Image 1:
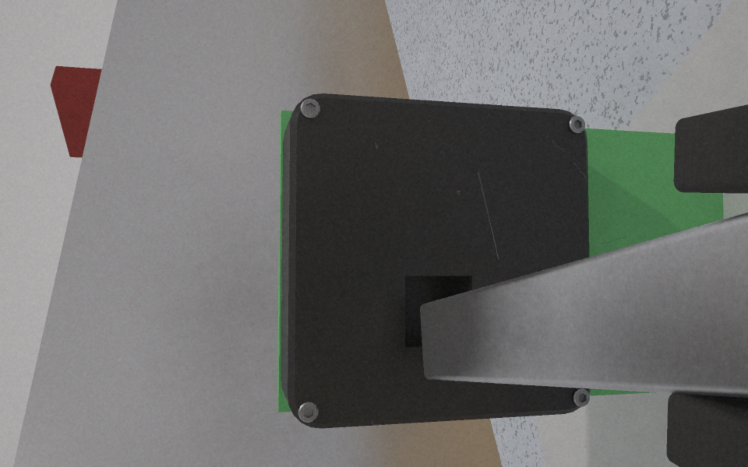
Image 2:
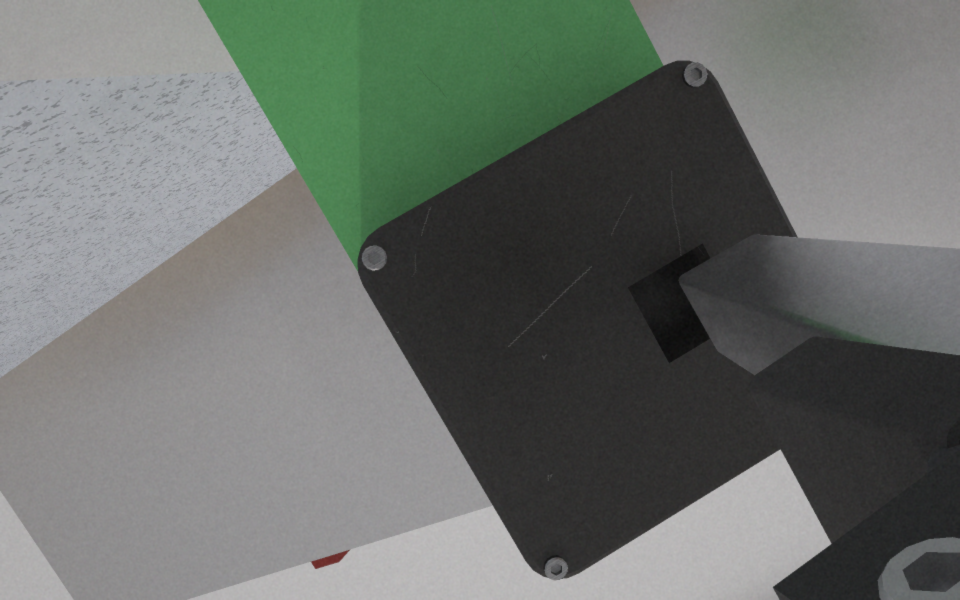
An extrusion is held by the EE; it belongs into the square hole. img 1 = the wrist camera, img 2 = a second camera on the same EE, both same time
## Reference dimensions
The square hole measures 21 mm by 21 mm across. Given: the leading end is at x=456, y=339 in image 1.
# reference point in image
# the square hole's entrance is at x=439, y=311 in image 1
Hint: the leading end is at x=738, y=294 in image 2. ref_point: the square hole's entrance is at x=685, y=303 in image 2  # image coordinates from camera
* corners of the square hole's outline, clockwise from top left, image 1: x=405, y=275, x=472, y=275, x=472, y=345, x=405, y=347
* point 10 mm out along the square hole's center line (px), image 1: x=450, y=313
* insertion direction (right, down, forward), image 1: [-0.23, 0.05, 0.97]
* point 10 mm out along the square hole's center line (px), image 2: x=702, y=306
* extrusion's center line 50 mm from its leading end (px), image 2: x=831, y=325
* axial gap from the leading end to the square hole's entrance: 1.54 cm
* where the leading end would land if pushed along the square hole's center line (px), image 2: x=710, y=290
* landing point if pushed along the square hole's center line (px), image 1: x=438, y=333
